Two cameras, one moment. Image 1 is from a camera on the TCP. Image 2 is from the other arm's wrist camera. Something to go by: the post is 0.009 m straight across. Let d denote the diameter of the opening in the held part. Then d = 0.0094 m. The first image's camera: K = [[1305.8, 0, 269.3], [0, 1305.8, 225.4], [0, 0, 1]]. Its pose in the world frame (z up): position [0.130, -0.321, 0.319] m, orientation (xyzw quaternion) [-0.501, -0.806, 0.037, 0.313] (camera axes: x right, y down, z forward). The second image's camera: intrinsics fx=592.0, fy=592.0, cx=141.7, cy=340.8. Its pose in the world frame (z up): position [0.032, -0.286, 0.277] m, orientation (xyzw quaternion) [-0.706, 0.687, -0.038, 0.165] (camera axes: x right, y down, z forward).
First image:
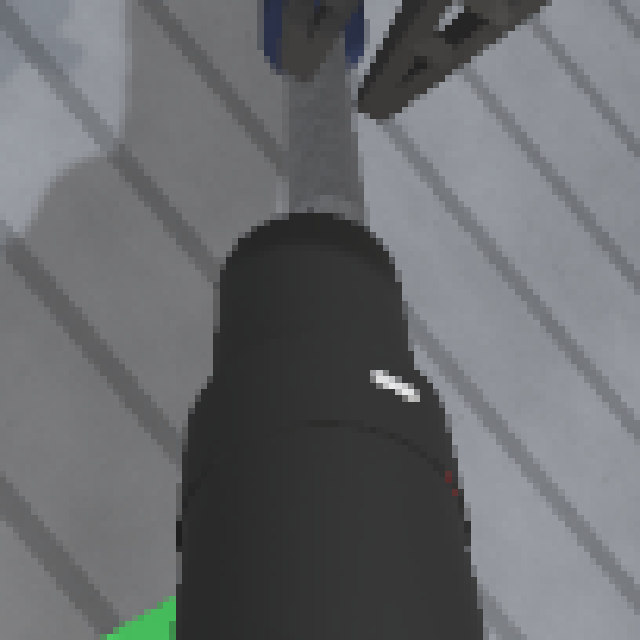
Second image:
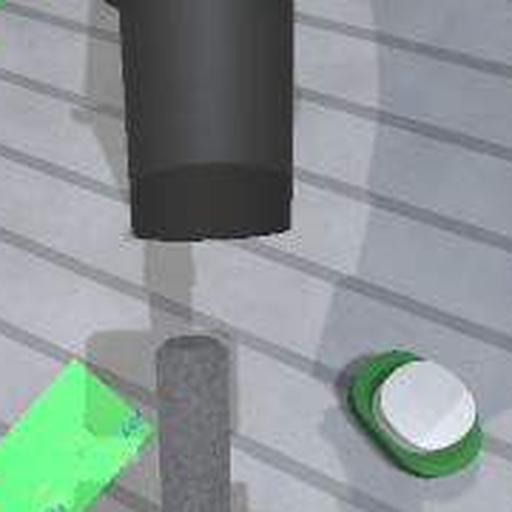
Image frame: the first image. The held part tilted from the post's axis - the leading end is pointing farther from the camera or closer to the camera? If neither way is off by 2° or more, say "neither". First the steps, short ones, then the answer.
Leading end at (308, 291)
30 mm back along its center line: (319, 484)
If it were straight, that would be at (316, 485)
The difference has a component of 0.1 px closer to the camera
At about 10.05 px/mm, that's 0.1 / 10.05 = 0.0 mm
Its back end leans asin(0.0 / 30) = 0° that way
Answer: neither

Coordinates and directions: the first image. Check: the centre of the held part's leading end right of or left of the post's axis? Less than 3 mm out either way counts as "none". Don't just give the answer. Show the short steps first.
Leading end at (308, 291), post at (328, 237)
Gap along the axis ≈ 13.0 mm
Pushed straight on, it lands at (306, 230)
Its miss has a component of 21.7 px left
Scale that way ≈ 9.25 px/mm
Offset = 21.7 / 9.25 = 2.3 mm
Answer: none

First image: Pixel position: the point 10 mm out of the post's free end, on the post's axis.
(331, 284)

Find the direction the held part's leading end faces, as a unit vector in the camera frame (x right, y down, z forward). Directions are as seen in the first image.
[0.00, -0.46, 0.89]

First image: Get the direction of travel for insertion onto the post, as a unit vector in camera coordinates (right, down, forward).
[0.01, -0.46, 0.89]

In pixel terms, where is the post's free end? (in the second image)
(191, 342)

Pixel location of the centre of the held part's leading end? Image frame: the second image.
(210, 232)

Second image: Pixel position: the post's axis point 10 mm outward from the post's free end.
(189, 259)

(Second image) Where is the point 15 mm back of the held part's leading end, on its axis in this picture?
(207, 91)

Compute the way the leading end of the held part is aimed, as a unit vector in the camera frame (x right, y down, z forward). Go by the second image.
[0.06, 0.96, 0.27]

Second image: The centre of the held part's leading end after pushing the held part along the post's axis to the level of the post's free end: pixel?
(212, 340)
